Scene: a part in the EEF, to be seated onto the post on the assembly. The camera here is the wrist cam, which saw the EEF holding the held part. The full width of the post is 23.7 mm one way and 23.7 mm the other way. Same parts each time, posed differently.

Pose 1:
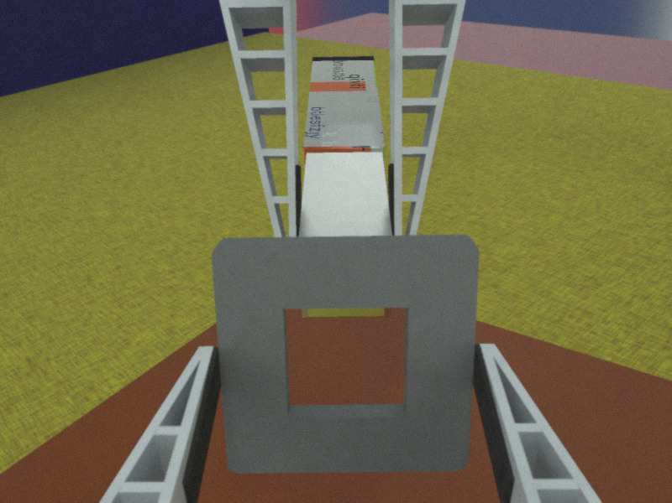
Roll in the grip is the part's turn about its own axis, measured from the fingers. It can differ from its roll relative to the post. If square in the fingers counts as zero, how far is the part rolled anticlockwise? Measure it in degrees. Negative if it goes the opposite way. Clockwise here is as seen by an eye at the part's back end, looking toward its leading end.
0
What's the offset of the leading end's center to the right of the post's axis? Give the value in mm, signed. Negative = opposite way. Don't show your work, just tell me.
0
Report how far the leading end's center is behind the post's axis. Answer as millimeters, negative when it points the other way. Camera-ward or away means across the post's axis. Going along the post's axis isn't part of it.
-9
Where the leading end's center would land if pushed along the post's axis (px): (345,258)

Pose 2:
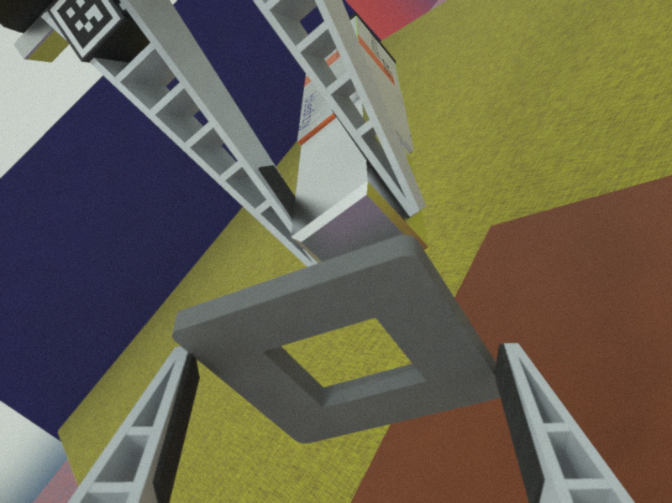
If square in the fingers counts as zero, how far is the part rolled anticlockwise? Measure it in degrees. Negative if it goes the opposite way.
27
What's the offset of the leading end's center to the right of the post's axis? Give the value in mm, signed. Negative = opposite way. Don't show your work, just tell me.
-4
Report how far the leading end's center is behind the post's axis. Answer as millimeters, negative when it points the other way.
4
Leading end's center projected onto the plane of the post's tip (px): (345,261)

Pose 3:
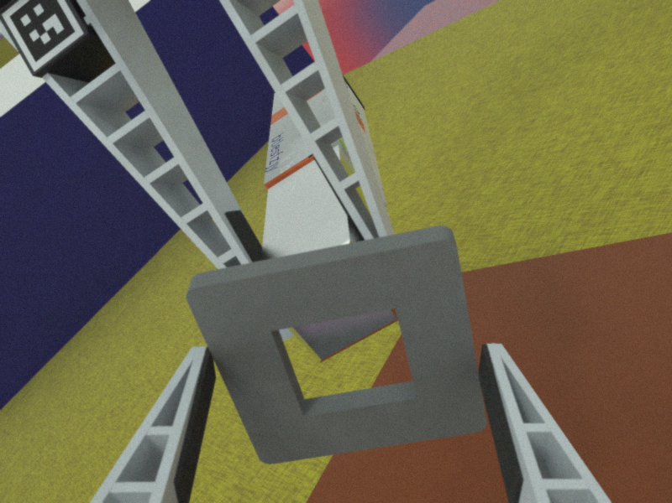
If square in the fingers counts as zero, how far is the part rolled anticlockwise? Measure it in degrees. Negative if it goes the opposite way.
12
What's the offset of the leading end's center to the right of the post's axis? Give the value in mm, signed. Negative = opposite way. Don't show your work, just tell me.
2
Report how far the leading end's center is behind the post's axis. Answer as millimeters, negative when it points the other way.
3
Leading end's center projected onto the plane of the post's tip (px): (343,320)

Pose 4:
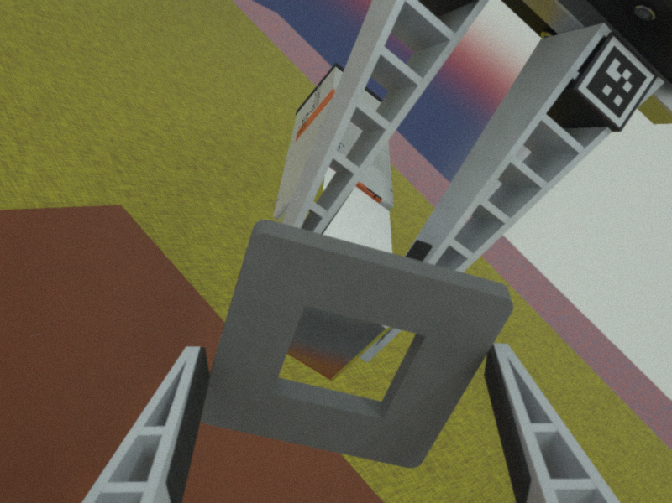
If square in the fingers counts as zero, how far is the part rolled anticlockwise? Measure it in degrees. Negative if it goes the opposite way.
-19
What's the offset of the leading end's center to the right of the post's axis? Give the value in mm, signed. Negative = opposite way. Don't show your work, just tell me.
5
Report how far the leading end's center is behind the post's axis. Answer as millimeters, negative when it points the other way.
-7
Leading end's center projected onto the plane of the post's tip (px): (347,310)

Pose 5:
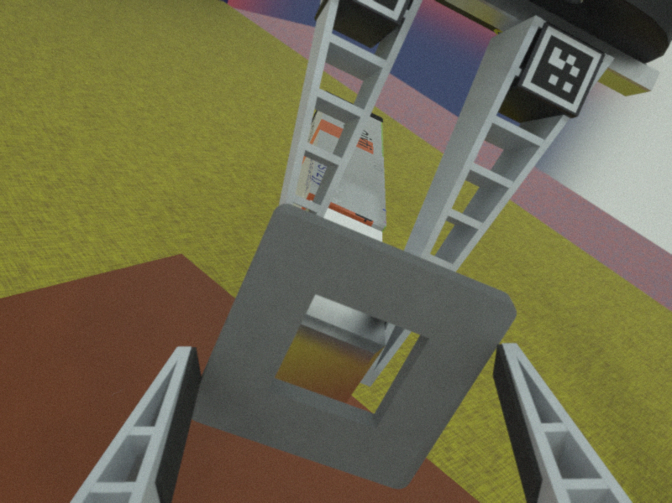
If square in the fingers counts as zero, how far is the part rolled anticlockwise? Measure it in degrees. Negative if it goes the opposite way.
-25
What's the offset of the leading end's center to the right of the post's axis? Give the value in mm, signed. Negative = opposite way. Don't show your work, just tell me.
6
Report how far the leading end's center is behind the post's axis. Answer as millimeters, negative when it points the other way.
-18
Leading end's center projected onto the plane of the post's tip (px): (348,310)

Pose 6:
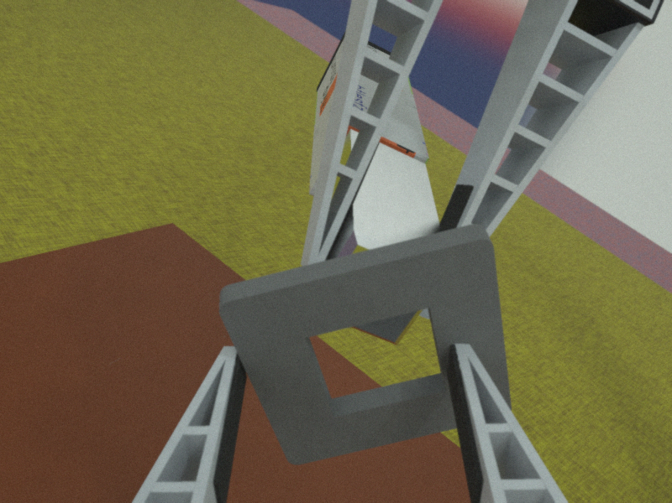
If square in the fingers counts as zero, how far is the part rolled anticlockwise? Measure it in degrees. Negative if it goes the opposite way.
12
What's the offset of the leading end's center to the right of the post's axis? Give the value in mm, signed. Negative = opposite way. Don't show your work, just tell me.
-1
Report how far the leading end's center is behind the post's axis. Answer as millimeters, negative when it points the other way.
3
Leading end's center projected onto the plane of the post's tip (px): (372,308)

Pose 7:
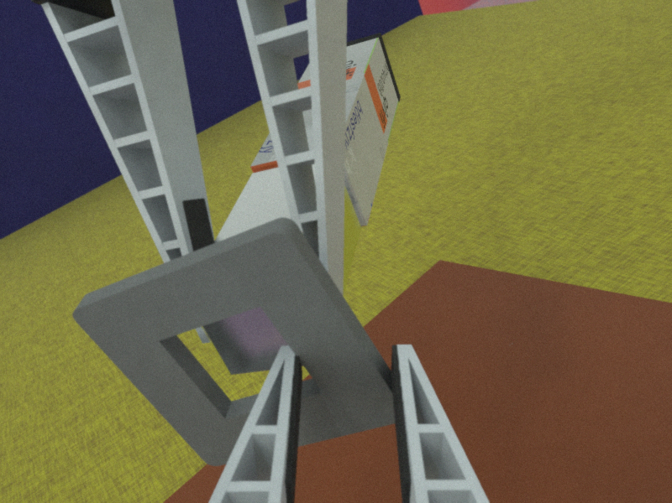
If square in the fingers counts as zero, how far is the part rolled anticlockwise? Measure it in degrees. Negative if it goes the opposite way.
27
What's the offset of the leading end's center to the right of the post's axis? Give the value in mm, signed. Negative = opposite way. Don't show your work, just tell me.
0
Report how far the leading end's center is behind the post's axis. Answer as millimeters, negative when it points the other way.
0
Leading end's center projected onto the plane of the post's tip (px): (253,335)
